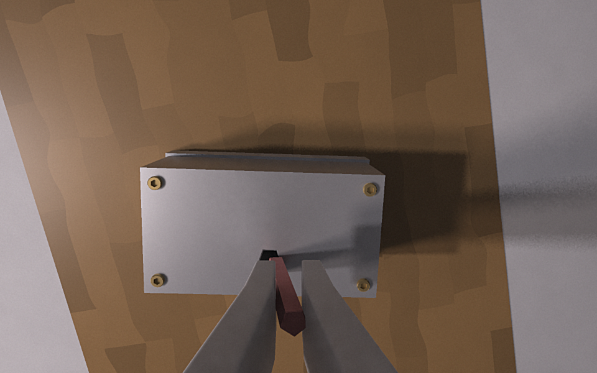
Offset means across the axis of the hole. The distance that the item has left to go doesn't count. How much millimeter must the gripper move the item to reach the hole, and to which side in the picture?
2.6 mm to the left
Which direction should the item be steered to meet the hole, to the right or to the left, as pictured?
It should be steered to the left.
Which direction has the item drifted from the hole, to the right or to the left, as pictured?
It has drifted to the right.
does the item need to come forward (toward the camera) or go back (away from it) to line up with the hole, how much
forward, 1.6 mm
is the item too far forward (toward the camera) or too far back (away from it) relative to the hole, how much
too far back, 1.6 mm
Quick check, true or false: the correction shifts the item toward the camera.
True
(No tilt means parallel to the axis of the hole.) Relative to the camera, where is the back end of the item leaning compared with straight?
Toward the camera
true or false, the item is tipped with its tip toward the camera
false
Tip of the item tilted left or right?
Left
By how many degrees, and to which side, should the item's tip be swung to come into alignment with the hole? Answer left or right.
6 degrees, right
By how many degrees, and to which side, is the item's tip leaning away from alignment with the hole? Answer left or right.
6 degrees, left
